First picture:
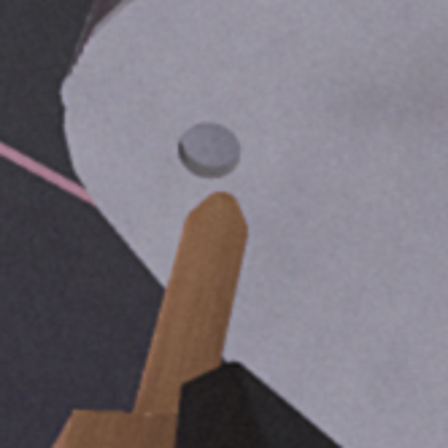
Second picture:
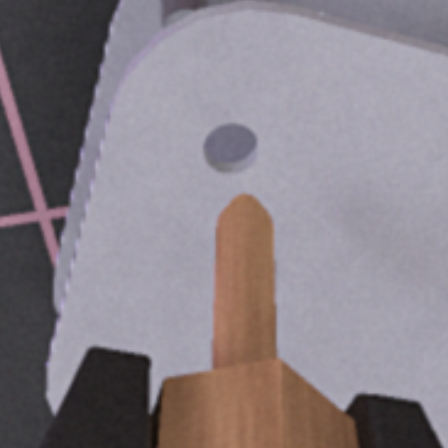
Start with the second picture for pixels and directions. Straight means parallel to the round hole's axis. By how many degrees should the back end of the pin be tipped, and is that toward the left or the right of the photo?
4°, toward the right.
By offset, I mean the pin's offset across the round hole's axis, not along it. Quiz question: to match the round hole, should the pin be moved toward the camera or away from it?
Toward it
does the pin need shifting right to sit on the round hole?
no
